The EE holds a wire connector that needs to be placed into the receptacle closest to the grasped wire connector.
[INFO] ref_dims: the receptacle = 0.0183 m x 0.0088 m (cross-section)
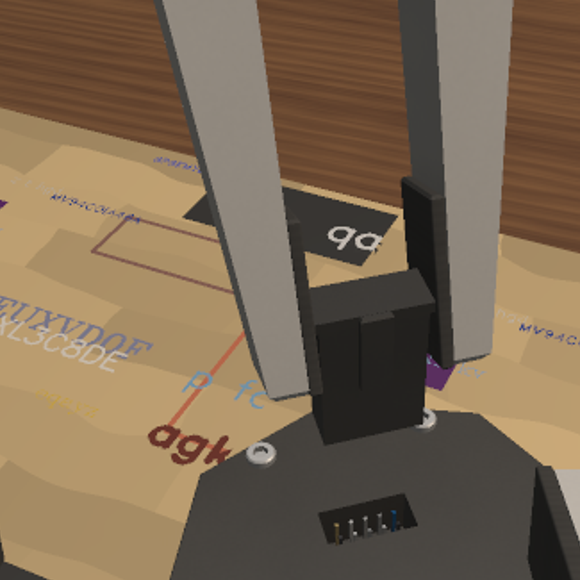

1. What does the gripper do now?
It's lined up and straight, so guide it straight in.
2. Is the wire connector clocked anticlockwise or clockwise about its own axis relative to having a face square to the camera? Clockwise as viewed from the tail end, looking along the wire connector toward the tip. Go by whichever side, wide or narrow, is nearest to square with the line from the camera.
Anticlockwise
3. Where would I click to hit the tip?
(367, 419)
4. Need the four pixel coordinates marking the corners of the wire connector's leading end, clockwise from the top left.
(312, 413), (408, 392), (423, 425), (324, 447)
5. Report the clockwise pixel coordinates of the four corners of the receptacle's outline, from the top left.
(317, 513), (404, 492), (418, 525), (328, 547)
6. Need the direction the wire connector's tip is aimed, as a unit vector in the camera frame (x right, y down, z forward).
[0.00, 0.68, 0.73]
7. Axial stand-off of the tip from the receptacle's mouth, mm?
28.7 mm
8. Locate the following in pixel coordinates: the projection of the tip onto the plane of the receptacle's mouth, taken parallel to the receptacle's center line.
(367, 519)
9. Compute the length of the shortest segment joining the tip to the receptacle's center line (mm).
0.0
